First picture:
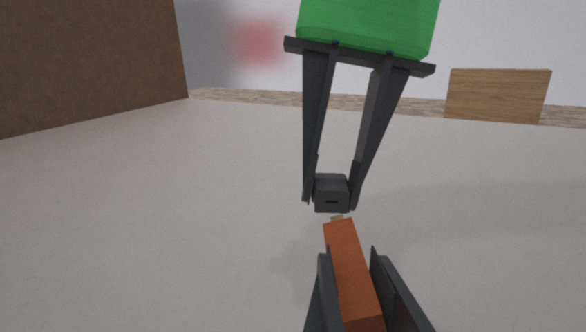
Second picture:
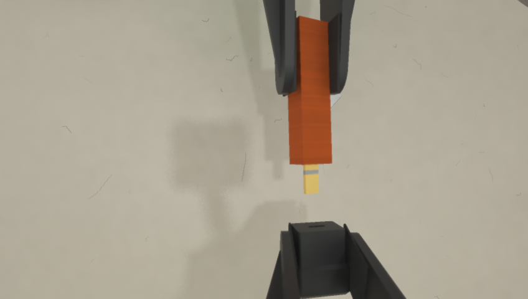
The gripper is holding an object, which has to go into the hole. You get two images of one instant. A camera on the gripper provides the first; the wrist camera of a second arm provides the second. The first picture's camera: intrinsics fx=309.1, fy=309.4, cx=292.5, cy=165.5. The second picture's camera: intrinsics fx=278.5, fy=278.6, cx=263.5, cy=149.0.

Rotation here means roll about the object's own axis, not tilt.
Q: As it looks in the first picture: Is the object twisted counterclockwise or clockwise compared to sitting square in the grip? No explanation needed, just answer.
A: Counterclockwise

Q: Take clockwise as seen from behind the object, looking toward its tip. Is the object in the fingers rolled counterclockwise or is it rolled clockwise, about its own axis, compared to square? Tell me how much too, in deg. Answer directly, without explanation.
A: Counterclockwise, 18 degrees
